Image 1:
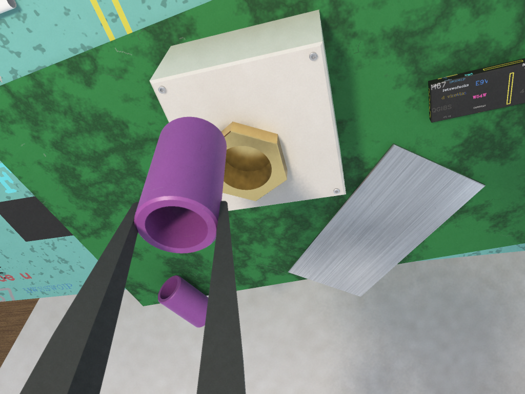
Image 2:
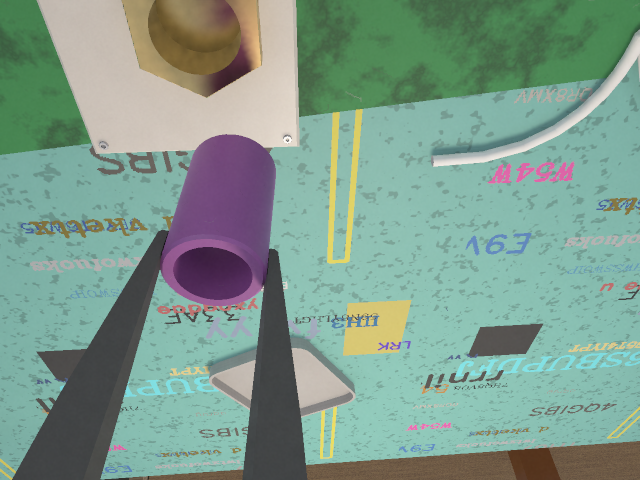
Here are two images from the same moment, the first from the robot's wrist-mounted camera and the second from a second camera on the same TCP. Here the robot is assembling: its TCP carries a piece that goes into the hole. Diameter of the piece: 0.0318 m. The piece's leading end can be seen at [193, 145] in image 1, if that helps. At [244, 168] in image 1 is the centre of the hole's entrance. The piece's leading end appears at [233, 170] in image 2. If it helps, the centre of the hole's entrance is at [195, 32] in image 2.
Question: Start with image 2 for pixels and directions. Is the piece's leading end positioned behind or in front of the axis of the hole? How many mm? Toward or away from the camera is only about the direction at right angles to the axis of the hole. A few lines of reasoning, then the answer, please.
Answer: Image 2: tip at [233, 170], hole at [195, 32]
Image 1: tip at [193, 145], hole at [244, 168]
Let g be the gap along the axis, d the offset away from image 2's camera, and s the offset to the right in image 2
s ≈ 20.1 mm
In image 2 it looks 42.5 mm out along the axis: 0.42 g + 0.9 d - 0.11 s = 42.5
In image 1 it looks -6.7 mm out along the axis: 0.62 g - 0.77 d + 0.13 s = -6.7
Solving: g = 29.6 mm, d = 35.9 mm
Answer: 35.9 mm behind
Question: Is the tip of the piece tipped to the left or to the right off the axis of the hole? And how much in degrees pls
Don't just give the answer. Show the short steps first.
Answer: Tip at [233, 170]
50 mm back along its center line: [214, 268]
If it were straight, that would be at [226, 272]
The difference has a component of 12.7 px to the left
At about 3.33 px/mm, that's 12.7 / 3.33 = 3.8 mm
Its tail end leans asin(3.8 / 50) = 4° that way, so its tip points to the right
Answer: 4° right
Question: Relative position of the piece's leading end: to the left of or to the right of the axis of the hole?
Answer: right
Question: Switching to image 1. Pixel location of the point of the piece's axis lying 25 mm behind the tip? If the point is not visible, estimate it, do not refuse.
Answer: [186, 180]
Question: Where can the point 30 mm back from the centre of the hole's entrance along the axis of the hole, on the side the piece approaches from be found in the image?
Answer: [238, 203]
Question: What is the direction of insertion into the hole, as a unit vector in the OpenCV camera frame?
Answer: [0.07, -0.67, 0.74]
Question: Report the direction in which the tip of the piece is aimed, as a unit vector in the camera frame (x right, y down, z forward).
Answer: [-0.01, -0.69, 0.72]
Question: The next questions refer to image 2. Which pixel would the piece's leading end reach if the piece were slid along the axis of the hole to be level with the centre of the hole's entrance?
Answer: [237, 126]
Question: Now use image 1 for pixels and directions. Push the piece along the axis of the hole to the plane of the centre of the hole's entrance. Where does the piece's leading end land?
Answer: [204, 113]
